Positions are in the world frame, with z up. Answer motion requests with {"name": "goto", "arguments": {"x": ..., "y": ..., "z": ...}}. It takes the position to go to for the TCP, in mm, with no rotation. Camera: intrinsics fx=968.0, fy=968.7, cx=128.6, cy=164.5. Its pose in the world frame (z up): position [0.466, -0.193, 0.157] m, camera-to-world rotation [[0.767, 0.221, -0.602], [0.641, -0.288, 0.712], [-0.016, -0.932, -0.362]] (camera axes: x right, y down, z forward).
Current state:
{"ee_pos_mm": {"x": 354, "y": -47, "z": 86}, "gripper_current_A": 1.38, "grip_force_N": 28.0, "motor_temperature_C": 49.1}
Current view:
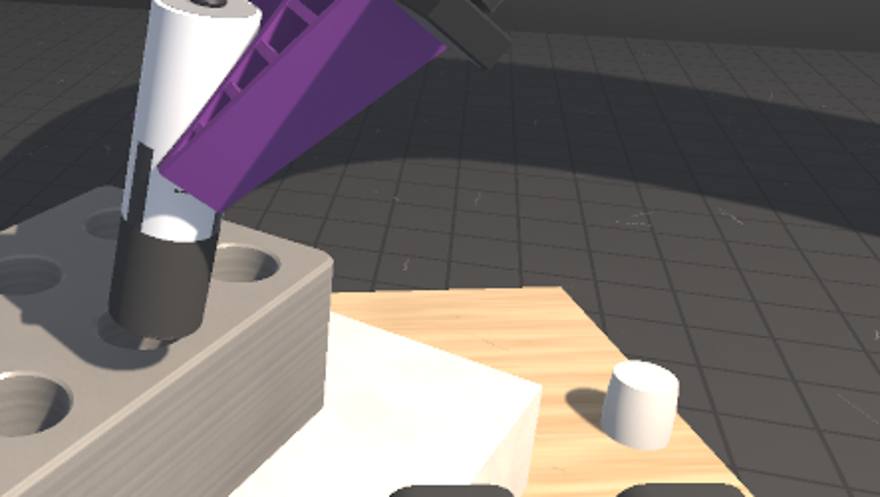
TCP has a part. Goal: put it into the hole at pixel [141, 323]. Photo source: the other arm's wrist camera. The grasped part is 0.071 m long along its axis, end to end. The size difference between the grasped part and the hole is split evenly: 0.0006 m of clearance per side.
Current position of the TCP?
{"x": 354, "y": -47, "z": 86}
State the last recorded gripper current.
1.38 A
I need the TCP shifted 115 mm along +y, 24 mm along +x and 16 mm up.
{"name": "goto", "arguments": {"x": 378, "y": 68, "z": 102}}
